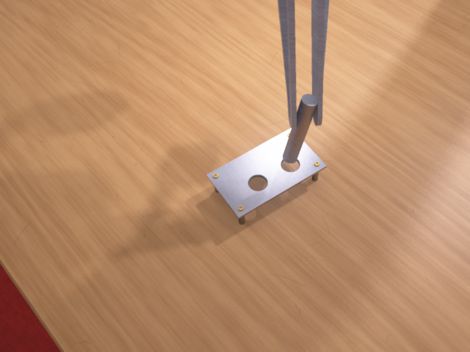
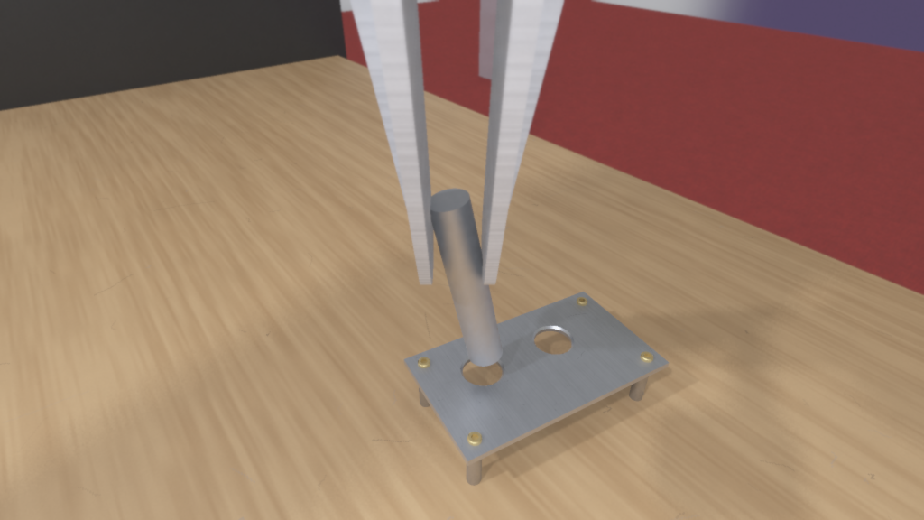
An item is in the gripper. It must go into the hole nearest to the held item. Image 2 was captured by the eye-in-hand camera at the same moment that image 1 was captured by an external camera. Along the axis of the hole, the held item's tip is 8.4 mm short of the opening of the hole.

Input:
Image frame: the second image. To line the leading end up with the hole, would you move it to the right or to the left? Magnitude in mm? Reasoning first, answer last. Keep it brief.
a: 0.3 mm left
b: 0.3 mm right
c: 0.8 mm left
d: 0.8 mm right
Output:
Leading end at (485, 352), hole at (482, 368)
Gap along the axis ≈ 8.4 mm
Pushed straight in, it lands at (484, 369)
Its miss has a component of 2.3 px to the right
Scale that way ≈ 2.85 px/mm
Offset = 2.3 / 2.85 = 0.8 mm
Final answer: c
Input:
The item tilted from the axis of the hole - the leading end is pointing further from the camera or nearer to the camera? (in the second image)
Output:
further
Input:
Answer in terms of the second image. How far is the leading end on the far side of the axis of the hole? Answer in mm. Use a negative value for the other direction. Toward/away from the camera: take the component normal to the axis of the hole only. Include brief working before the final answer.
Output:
The second image: leading end at (485, 352), hole at (482, 368)
The first image: leading end at (289, 157), hole at (290, 164)
Let g be the gap along the axis, d the offset away from the second image's camera, and s the offset to the right in the second image
s ≈ 0.8 mm
In the second image it looks 5.4 mm out along the axis: 0.69 g + 0.73 d = 5.4
In the first image it looks 5.1 mm out along the axis: 0.58 g - 0.81 d - 0.1 s = 5.1
Solving: g = 8.3 mm, d = -0.5 mm
Final answer: -0.5
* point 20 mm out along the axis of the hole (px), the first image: (291, 148)
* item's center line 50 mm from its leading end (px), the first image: (305, 112)
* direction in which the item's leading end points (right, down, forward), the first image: [-0.14, 0.61, 0.78]
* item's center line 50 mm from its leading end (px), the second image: (456, 234)
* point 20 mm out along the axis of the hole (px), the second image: (484, 326)
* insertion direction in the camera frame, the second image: [0.00, 0.82, 0.57]
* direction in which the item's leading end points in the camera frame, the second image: [0.19, 0.78, 0.60]
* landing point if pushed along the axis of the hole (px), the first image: (289, 163)
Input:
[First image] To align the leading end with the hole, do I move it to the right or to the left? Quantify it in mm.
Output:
right, 0.8 mm
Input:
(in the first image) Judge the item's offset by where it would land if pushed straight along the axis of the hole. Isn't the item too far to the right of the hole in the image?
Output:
No
